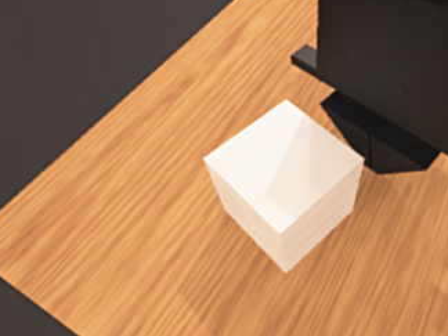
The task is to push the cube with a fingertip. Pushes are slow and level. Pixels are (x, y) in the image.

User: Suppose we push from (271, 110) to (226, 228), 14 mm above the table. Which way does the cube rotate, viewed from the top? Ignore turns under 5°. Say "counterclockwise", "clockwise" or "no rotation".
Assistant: counterclockwise
